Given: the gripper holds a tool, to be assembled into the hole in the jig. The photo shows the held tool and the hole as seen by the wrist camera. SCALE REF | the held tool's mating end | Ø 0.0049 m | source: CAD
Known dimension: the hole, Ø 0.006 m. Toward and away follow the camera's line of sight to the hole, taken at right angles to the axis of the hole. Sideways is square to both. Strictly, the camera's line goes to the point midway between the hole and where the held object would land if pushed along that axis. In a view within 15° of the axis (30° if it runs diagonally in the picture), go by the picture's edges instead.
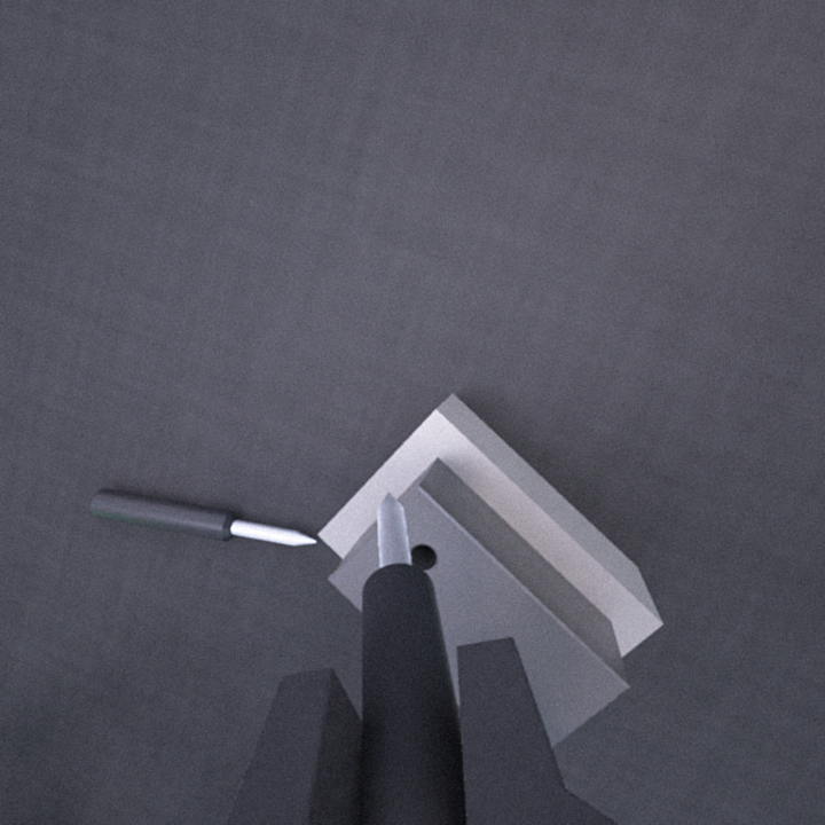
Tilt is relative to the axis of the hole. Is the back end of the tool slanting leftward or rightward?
It slants rightward.
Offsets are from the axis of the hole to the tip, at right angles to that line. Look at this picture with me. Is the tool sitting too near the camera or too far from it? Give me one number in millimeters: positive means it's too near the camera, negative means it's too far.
+13 mm
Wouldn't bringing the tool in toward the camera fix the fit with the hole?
No
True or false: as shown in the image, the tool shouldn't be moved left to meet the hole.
True
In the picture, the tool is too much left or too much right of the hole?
Too much left
